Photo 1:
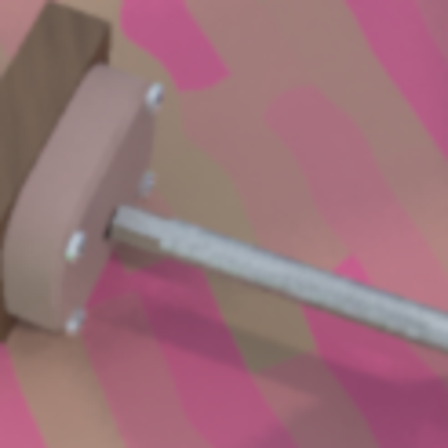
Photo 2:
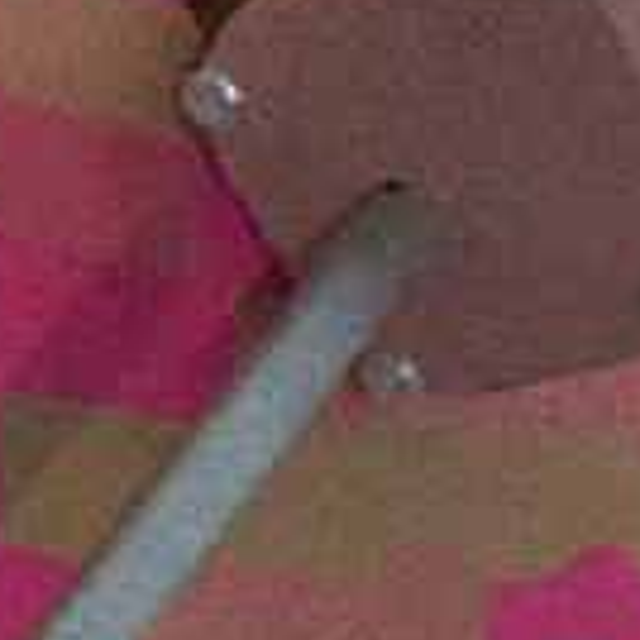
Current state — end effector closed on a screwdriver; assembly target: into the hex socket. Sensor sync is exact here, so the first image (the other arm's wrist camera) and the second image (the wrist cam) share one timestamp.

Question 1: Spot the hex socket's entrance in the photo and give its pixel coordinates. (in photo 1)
x=112, y=222
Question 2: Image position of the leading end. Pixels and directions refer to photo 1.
x=115, y=218
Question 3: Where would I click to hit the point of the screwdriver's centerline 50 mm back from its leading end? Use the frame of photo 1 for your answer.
x=374, y=308
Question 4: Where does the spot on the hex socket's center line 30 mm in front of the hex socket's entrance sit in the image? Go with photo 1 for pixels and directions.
x=262, y=282
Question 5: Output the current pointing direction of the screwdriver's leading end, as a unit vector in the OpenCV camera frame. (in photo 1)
[-0.93, -0.34, 0.14]
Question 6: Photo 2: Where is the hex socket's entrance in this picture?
x=393, y=218
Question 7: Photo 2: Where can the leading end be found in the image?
x=407, y=217
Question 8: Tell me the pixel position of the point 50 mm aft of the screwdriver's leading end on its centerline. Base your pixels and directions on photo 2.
x=112, y=599
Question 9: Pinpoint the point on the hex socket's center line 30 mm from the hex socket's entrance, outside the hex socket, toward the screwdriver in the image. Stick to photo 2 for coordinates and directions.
x=216, y=420
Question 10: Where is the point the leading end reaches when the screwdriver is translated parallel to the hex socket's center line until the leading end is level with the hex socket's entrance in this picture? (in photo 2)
x=410, y=214
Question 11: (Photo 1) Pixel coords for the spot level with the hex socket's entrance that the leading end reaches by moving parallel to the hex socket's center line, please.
x=112, y=217
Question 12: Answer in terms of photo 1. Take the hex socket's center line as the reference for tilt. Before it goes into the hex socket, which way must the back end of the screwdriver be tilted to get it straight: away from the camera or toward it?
The back end must be tilted 1.6° toward the camera.
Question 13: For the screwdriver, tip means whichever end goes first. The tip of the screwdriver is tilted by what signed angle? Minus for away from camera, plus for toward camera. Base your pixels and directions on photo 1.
+1.6°
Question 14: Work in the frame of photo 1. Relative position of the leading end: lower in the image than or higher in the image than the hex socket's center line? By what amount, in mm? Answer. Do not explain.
higher, 0.9 mm
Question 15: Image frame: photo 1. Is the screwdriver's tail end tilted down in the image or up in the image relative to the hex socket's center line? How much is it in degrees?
up, 2.5°
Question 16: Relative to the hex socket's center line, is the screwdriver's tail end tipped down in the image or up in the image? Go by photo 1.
up
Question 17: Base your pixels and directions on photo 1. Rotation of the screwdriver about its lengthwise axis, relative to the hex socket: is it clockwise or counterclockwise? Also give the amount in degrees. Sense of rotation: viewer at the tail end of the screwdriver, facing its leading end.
clockwise, 16.3°
